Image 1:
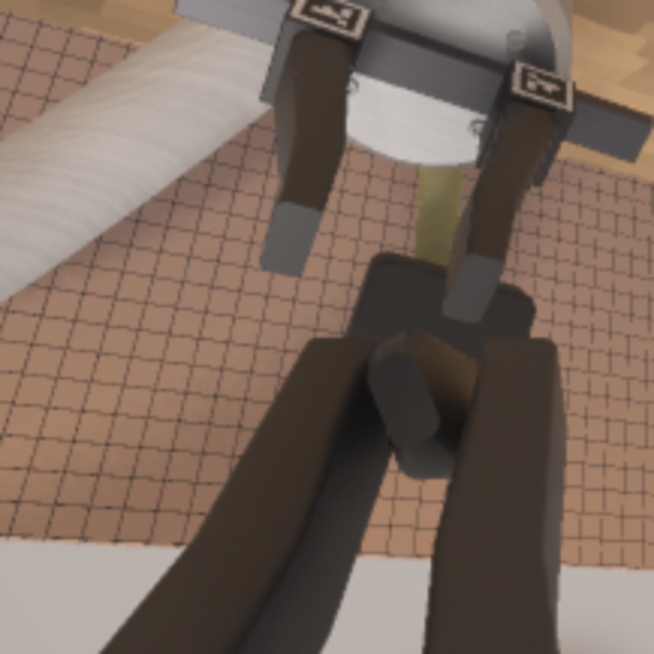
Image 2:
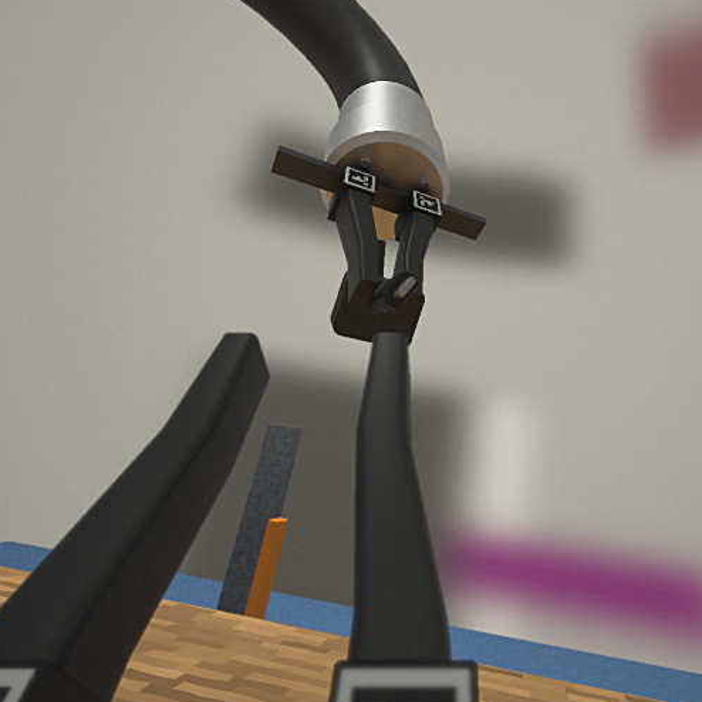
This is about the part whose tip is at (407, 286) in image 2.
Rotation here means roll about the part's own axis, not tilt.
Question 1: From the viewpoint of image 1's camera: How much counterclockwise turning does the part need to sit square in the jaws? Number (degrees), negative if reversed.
-27
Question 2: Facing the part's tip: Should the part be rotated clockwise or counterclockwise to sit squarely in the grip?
Counterclockwise
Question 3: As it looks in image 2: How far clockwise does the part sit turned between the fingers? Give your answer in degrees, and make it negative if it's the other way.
27
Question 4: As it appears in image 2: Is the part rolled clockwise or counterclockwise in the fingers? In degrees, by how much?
27° clockwise
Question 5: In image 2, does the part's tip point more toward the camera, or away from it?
Toward
